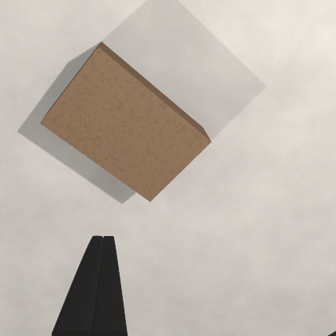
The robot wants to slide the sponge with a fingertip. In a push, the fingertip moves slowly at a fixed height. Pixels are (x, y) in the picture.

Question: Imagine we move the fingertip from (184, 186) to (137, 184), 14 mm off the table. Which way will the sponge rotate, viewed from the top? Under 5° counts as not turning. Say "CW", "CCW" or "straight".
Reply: CW
